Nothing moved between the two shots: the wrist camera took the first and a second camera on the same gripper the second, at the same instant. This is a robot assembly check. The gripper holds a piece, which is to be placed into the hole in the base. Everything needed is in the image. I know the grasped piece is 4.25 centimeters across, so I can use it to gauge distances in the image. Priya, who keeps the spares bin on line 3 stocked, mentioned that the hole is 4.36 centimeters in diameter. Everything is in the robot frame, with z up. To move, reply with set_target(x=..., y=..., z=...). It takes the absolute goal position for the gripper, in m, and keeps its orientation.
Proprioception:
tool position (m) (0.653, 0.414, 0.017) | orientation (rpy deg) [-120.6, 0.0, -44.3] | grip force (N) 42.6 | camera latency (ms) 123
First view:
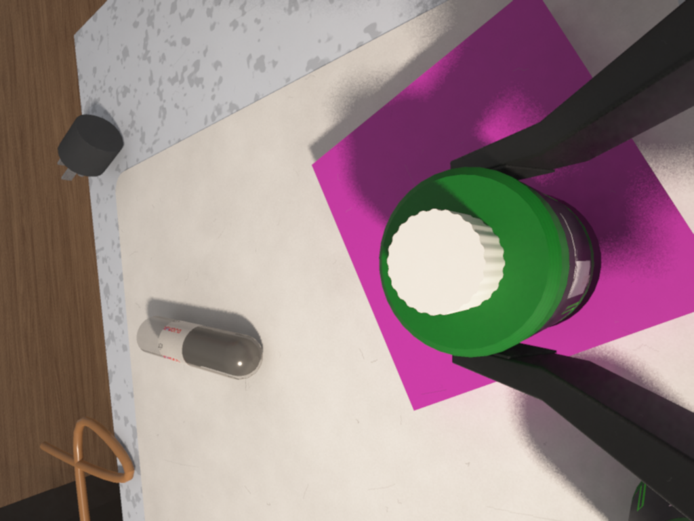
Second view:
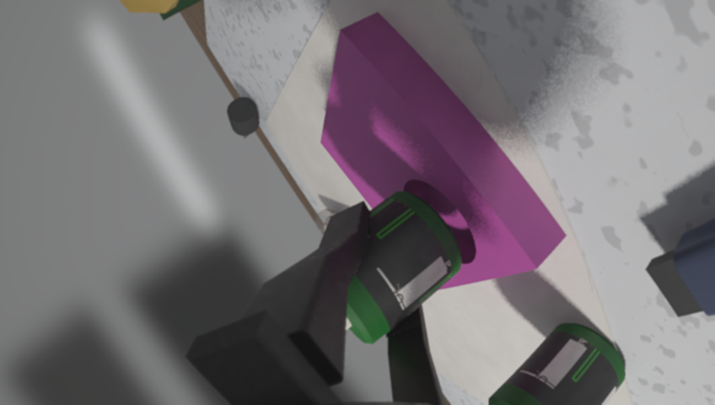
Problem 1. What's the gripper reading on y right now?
0.414
